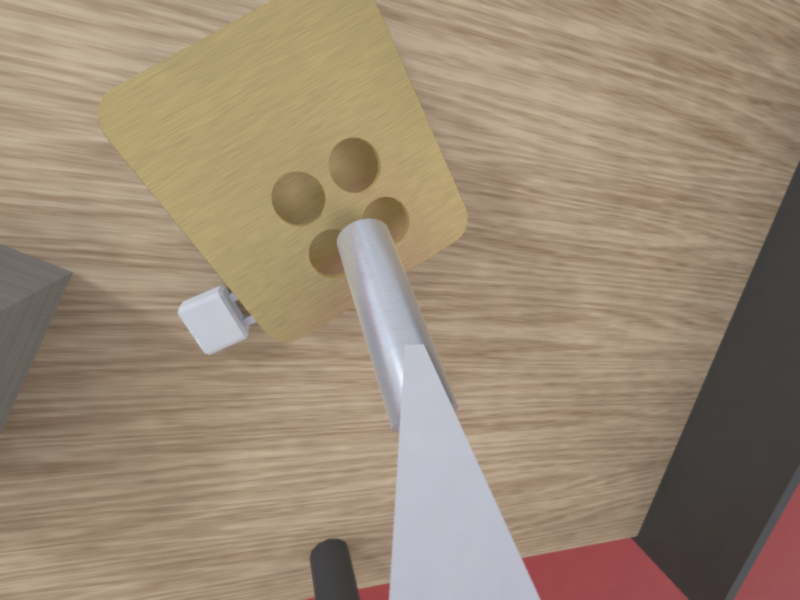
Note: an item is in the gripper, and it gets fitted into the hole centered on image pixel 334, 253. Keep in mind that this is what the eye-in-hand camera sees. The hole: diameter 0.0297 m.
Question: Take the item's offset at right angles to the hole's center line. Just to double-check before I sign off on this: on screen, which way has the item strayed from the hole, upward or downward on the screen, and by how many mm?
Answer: Upward, 12.1 mm

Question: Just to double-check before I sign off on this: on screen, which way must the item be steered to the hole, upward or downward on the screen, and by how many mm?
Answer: Downward, 12.1 mm

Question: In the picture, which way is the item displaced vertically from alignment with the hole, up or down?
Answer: Up

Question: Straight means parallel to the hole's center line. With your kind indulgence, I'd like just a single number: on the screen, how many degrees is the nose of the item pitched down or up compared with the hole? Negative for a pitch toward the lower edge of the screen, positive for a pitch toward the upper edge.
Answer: +36.9°

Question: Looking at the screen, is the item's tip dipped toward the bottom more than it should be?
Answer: No

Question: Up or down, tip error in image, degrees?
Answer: Up 36.9°

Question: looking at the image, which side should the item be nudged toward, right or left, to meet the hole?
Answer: left

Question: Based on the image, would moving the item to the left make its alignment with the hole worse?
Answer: No

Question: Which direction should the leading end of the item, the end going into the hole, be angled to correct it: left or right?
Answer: right

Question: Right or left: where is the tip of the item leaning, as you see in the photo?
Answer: left
